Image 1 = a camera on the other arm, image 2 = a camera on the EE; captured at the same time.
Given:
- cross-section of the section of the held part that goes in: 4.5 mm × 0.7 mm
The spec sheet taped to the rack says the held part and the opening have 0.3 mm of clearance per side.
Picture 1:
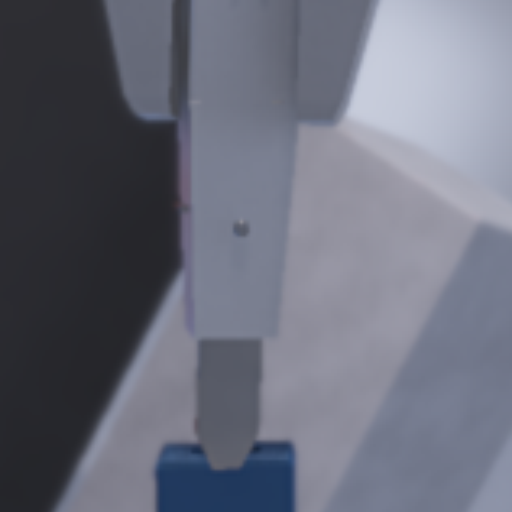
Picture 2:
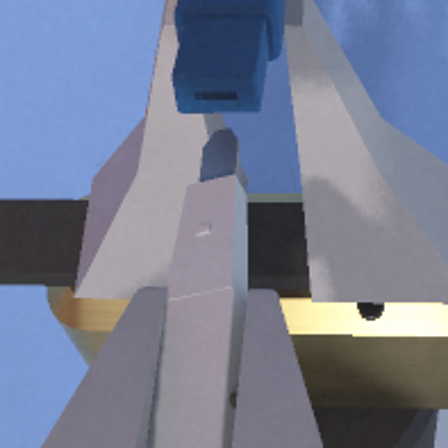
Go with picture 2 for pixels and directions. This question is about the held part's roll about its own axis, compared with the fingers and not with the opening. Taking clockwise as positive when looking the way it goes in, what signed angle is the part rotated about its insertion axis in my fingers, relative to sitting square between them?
-19°
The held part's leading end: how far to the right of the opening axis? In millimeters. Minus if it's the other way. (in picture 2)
1.6
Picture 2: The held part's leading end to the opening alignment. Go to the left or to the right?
Left
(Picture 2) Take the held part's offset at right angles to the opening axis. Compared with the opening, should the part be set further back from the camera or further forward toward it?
Further forward
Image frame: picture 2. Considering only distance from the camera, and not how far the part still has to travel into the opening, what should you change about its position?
Move it closer to the camera
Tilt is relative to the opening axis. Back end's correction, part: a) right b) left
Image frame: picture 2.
b
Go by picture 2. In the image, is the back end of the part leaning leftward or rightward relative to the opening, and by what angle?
Rightward, 3°
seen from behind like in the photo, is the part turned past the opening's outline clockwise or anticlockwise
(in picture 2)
anticlockwise
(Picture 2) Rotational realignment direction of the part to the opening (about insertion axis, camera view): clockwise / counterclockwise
clockwise
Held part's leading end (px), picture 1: (226, 468)
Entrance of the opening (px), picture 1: (226, 450)
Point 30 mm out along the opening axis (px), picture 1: (216, 42)
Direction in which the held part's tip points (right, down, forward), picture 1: [-0.05, 0.99, 0.13]
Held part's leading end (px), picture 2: (223, 130)
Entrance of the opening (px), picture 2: (215, 95)
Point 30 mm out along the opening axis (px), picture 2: (175, 299)
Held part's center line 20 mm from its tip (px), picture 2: (210, 261)
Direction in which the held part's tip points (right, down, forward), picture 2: [-0.01, -0.60, 0.80]
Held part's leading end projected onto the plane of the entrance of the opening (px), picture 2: (223, 128)
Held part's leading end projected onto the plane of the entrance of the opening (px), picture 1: (226, 471)
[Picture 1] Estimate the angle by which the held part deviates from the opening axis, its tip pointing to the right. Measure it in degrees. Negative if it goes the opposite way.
-3
